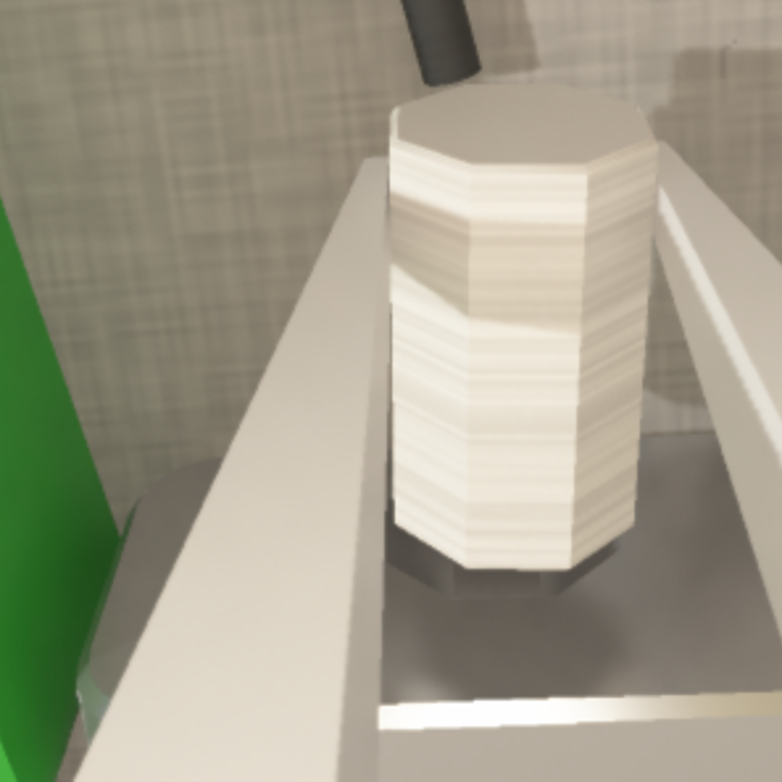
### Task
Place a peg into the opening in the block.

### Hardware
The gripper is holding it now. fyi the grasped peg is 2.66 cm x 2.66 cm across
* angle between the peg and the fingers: 91°
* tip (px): (510, 500)
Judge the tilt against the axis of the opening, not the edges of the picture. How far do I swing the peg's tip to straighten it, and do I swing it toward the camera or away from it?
2°, toward the camera
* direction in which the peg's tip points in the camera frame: [0.02, 0.93, 0.38]
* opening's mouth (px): (497, 524)
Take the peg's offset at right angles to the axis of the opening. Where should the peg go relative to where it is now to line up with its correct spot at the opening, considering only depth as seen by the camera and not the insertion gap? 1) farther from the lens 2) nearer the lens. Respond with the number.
1
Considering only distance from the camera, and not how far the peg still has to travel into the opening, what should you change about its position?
Move it farther from the camera
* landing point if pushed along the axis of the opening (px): (513, 574)
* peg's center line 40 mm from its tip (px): (518, 179)
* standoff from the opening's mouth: 10.1 mm
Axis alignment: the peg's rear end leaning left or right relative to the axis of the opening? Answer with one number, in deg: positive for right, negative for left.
3
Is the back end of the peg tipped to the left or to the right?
right
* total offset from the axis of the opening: 10.3 mm
